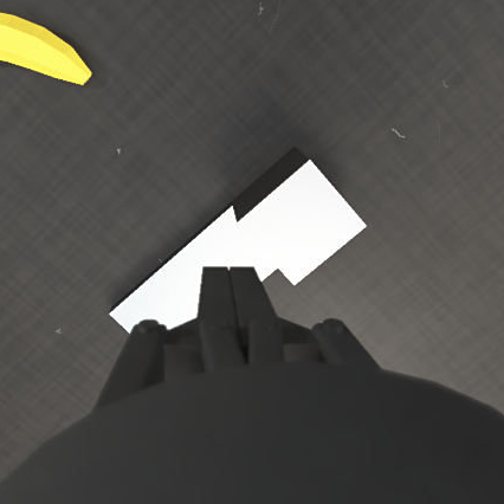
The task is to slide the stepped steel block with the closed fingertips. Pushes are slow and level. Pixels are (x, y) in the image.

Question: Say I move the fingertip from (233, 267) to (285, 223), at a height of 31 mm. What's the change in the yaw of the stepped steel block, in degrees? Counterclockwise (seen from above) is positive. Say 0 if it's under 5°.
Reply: 0
